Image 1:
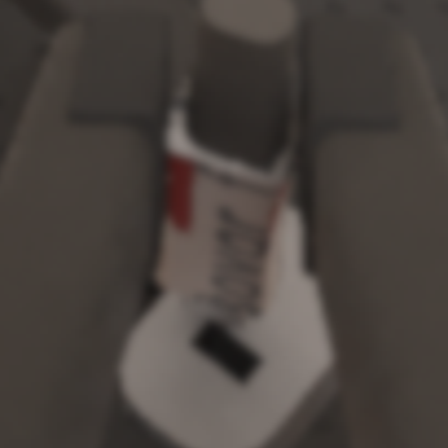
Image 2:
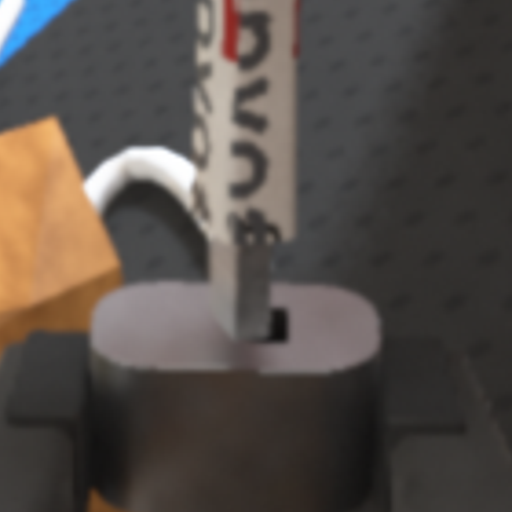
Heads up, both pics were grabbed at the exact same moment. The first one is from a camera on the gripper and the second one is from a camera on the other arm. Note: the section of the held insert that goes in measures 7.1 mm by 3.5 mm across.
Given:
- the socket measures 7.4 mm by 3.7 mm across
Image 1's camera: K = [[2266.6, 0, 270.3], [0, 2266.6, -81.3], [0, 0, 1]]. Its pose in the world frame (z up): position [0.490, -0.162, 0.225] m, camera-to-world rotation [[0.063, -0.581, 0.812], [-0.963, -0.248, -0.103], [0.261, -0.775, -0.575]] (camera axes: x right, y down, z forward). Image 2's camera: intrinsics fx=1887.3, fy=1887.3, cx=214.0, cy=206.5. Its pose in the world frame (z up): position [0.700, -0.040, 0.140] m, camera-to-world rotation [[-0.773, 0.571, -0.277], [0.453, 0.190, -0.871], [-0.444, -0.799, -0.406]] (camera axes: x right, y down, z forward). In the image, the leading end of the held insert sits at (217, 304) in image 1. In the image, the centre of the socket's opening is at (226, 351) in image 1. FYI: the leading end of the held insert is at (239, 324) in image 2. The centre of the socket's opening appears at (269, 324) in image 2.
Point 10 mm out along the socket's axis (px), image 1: (228, 318)
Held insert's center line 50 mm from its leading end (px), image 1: (237, 115)
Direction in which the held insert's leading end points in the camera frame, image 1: [-0.05, 0.46, 0.88]
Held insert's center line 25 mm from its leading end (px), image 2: (246, 67)
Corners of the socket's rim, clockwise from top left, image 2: (249, 307), (287, 307), (289, 343), (249, 342)
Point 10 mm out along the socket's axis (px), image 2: (271, 229)
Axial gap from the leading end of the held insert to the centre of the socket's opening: 2 mm
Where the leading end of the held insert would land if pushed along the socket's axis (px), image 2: (238, 341)
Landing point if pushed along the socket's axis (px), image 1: (217, 310)
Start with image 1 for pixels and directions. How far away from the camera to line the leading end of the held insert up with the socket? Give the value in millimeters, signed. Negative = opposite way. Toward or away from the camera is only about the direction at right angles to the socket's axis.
-4
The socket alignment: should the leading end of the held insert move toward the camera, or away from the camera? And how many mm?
Toward, 4 mm
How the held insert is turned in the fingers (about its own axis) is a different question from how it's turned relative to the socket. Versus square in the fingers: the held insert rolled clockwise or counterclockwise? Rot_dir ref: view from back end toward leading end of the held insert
Clockwise
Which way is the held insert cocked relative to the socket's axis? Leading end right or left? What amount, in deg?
Left, 1 degree
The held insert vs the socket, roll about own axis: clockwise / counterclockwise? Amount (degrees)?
Counterclockwise, 20 degrees
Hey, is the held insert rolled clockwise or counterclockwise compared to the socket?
Counterclockwise
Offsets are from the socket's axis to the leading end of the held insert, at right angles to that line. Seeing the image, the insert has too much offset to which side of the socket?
The left
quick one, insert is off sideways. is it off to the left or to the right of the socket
to the left
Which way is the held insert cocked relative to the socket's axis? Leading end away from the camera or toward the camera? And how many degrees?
Away, 2 degrees
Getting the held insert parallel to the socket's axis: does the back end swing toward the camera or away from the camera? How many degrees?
Away, 2 degrees
